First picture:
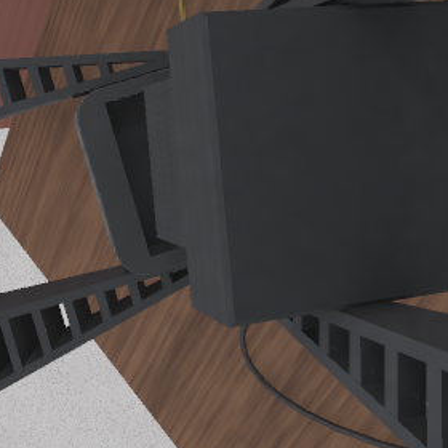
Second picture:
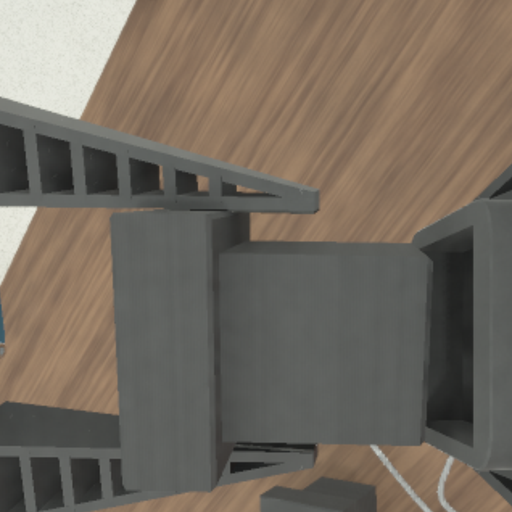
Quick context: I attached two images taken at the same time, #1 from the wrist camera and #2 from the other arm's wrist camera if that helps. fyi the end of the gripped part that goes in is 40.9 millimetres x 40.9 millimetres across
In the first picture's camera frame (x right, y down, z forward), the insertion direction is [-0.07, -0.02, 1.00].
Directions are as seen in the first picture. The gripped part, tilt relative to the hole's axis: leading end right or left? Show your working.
Leading end at (218, 155)
50 mm back along its center line: (315, 155)
If it were straight, that would be at (277, 163)
The difference has a component of 40.1 px right
At about 4.72 px/mm, that's 40.1 / 4.72 = 8.5 mm
Its back end leans asin(8.5 / 50) = 10° that way, so its leading end points left
Answer: Left

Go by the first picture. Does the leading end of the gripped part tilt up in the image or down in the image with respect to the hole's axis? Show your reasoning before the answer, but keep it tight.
Leading end at (218, 155)
50 mm back along its center line: (315, 155)
If it were straight, that would be at (277, 163)
The difference has a component of 7.4 px up in the image
At about 4.82 px/mm, that's 7.4 / 4.82 = 1.5 mm
Its back end leans asin(1.5 / 50) = 2° that way, so its leading end points down in the image
Answer: Down

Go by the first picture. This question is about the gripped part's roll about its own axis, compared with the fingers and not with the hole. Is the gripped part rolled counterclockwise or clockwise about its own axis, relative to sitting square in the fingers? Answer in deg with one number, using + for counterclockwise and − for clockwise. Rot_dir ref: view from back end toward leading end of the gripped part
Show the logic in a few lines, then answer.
Across its leading end, its midline runs from (212, 86) to (224, 223)
Square in the fingers, that would run from (218, 86) to (219, 224)
So it's rolled about 5° counterclockwise
Answer: 5

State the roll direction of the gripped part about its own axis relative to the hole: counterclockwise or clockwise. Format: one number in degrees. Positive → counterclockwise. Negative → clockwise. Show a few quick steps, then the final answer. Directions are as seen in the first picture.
Across its leading end, its midline runs from (212, 86) to (224, 223)
Matched to the hole, that would run from (199, 88) to (237, 220)
So it's rolled about 11° clockwise
Answer: -11

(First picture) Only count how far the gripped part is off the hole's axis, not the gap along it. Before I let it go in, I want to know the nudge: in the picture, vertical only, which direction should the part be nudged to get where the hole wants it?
Down

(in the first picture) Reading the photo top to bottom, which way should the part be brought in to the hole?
Toward the bottom

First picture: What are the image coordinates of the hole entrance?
(203, 157)

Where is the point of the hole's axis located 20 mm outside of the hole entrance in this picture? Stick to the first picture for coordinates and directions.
(221, 159)

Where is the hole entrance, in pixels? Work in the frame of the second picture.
(439, 336)

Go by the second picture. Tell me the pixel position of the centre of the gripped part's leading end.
(420, 335)

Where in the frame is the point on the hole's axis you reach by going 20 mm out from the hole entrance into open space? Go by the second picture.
(355, 336)

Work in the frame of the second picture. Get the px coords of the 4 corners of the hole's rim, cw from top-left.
(413, 251), (473, 224), (473, 448), (413, 421)

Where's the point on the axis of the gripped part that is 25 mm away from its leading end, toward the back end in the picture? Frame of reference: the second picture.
(315, 333)

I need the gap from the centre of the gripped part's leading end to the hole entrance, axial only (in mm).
3.8

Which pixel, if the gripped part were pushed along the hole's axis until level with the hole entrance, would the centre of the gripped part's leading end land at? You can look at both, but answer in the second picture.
(435, 335)

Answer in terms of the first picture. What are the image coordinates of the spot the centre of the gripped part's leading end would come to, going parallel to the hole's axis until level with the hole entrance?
(215, 154)
